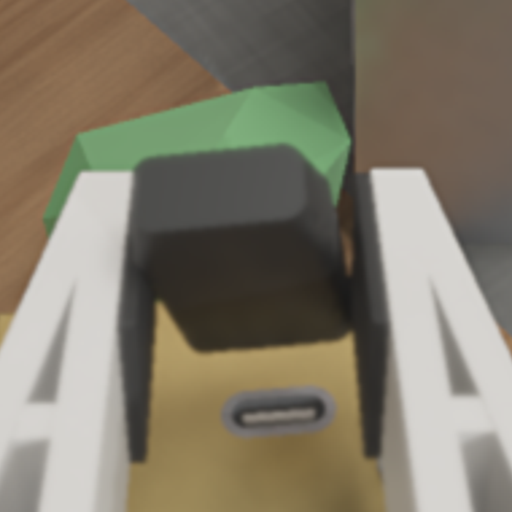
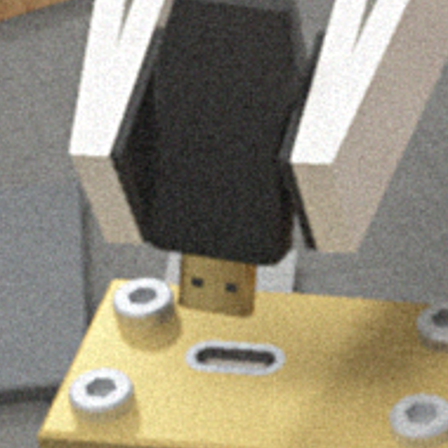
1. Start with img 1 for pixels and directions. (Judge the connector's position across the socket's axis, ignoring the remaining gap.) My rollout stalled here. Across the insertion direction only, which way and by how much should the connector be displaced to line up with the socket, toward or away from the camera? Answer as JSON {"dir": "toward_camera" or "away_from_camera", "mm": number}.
{"dir": "toward_camera", "mm": 2.6}
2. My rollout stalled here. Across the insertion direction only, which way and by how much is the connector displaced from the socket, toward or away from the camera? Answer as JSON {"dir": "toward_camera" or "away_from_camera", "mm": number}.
{"dir": "away_from_camera", "mm": 2.6}
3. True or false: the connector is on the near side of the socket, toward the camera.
False
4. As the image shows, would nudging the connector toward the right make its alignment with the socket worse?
Yes
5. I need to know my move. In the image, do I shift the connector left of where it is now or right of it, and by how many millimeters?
Left of it, 0.7 mm
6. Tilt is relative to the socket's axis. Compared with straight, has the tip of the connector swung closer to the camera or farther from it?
farther
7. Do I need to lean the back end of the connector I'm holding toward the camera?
No.
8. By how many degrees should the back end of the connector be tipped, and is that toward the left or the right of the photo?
5.3°, toward the right.
